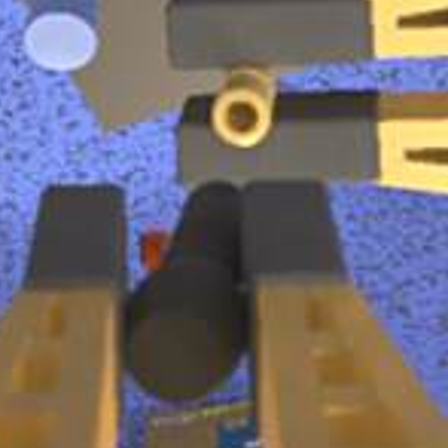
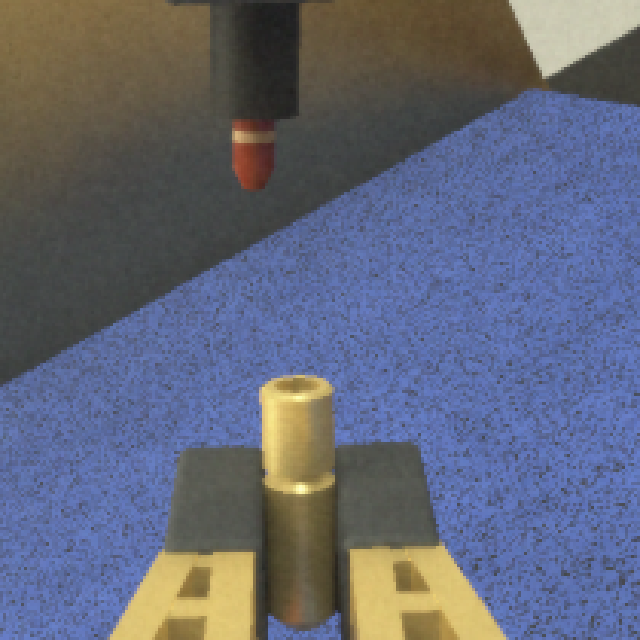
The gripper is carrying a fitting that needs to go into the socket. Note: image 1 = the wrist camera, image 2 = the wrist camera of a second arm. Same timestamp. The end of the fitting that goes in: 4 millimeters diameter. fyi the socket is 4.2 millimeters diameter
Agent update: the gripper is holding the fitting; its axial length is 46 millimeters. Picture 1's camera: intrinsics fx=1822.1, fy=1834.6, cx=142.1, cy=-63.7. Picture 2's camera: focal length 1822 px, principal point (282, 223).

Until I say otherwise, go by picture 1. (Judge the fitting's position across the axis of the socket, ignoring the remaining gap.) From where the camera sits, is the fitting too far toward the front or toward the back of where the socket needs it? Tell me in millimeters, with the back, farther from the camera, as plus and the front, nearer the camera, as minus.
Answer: +3.6 mm
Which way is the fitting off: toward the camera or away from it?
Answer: Away from the camera, 3.6 mm.
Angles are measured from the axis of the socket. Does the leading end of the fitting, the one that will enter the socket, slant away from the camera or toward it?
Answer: away
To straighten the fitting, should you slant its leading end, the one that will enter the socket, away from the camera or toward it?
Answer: toward
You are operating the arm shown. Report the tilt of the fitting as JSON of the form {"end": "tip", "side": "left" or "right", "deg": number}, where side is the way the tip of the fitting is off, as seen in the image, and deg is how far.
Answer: {"end": "tip", "side": "right", "deg": 2}
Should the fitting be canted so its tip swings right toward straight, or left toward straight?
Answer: Left
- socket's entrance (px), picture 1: (241, 117)
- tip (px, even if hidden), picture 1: (224, 197)
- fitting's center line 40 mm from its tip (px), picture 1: (183, 331)
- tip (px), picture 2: (254, 188)
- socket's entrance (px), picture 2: (297, 385)
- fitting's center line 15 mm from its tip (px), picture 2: (254, 24)
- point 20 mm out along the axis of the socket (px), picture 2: (291, 176)
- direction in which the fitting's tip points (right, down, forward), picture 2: [-0.01, 0.98, 0.21]
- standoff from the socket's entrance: 18.8 mm
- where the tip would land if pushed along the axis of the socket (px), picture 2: (260, 383)
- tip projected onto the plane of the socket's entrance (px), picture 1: (235, 145)
